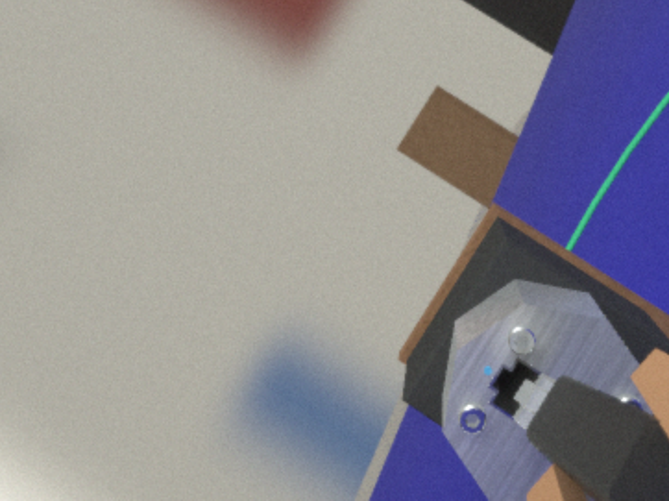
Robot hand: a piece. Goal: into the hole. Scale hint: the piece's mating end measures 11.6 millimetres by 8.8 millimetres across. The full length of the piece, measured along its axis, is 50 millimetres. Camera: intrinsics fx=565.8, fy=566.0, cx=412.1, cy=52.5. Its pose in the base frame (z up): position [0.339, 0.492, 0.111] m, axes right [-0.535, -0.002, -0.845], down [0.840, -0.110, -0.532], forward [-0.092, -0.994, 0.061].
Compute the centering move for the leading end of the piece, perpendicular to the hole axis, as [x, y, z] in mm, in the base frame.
[3.0, -0.3, 2.2]
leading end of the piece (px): [537, 405]
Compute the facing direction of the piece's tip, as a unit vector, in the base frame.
[0.29, -0.96, 0.00]
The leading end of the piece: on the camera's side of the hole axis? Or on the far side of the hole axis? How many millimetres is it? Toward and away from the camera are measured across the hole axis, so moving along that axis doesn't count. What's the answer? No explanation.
0.5 mm to the camera's side
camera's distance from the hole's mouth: 16.4 cm
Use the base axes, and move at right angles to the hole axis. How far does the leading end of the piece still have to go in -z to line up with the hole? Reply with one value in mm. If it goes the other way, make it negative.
-2.2
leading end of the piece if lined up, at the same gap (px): [522, 411]
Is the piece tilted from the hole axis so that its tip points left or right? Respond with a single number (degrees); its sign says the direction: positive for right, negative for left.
-16
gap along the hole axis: 8.7 mm
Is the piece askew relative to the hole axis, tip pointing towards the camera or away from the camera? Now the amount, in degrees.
15° away
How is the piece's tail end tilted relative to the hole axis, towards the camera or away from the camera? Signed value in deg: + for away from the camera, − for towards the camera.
-15
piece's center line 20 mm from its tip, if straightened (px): [555, 465]
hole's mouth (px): [517, 389]
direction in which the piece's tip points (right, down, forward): [-0.15, 0.35, 0.93]
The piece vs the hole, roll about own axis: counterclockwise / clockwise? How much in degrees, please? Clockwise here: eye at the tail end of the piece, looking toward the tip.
9° clockwise
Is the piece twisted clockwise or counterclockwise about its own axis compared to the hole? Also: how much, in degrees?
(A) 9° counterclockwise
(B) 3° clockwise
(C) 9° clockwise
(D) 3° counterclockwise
C
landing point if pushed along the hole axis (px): [531, 384]
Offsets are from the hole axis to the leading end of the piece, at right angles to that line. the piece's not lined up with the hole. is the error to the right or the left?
to the right
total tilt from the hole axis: 22°
